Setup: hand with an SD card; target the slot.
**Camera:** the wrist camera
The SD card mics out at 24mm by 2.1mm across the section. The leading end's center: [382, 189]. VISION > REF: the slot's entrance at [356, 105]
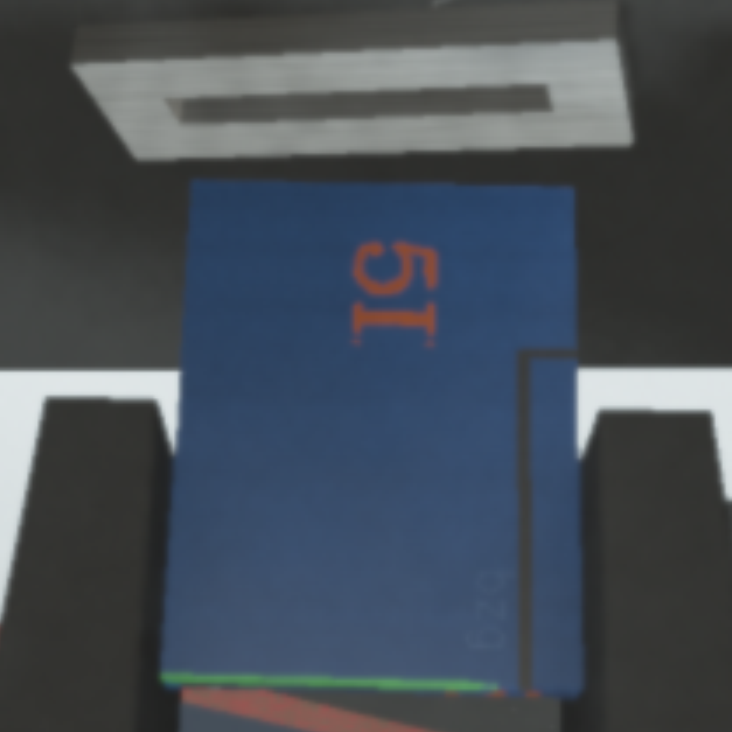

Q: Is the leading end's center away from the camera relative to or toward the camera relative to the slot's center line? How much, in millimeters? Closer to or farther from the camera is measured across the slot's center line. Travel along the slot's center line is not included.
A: Toward, 2 mm
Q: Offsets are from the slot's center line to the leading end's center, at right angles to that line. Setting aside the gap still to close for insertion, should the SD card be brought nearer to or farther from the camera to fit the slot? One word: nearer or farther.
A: farther
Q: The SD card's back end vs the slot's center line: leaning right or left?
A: Right
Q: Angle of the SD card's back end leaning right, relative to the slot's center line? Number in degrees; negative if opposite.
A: 3.2
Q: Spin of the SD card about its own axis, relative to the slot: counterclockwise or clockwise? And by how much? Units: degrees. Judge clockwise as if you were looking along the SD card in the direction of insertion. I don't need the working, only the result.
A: Clockwise, 12.3 deg
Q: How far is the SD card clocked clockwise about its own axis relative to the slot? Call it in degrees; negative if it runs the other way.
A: 12.3
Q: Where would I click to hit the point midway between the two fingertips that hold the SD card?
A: [376, 467]
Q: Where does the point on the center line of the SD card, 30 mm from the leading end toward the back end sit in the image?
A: [371, 655]
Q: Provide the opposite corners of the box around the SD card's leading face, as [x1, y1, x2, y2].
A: [191, 177, 574, 200]
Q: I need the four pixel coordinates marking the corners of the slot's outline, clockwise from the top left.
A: [163, 98], [546, 83], [553, 111], [179, 125]
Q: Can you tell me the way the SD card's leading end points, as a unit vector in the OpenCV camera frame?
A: [0.03, -0.94, 0.35]
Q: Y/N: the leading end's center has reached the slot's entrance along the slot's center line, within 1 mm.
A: No
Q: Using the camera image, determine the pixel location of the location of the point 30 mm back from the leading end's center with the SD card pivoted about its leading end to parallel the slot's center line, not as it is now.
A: [342, 655]
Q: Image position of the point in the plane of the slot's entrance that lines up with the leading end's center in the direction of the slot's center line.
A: [390, 91]
